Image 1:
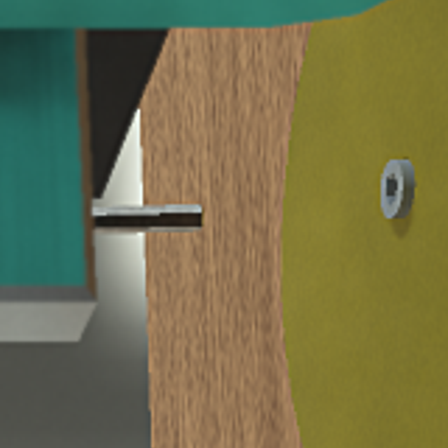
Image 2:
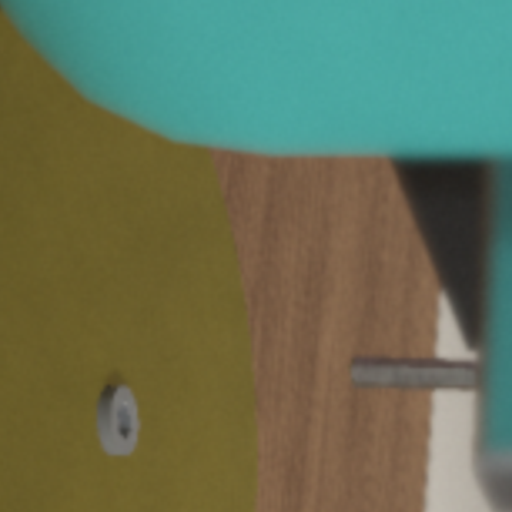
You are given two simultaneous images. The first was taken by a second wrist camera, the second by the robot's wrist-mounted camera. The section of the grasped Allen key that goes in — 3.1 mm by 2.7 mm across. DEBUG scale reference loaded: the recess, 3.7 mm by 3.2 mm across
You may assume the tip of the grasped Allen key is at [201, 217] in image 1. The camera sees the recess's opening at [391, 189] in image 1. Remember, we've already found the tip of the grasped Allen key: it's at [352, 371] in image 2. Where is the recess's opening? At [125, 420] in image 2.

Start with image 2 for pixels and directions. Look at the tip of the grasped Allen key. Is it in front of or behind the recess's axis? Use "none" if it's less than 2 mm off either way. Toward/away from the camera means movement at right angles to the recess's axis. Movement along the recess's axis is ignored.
none

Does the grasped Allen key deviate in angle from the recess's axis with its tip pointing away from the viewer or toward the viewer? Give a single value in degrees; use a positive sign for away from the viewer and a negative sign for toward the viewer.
-4
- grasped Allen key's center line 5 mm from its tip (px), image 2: [404, 373]
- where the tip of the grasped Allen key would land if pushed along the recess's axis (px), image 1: [401, 217]
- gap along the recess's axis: 22.6 mm
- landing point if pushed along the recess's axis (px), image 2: [122, 371]

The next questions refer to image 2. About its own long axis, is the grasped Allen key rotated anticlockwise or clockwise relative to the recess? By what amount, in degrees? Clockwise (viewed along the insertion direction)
Unclear from this view: probably between 3° clockwise and 28° anticlockwise. I'd look again from closer, or from another side.
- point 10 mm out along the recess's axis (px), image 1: [304, 189]

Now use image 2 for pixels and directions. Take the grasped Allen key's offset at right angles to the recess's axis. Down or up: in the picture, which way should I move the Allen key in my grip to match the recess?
down

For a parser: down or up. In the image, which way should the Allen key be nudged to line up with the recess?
down
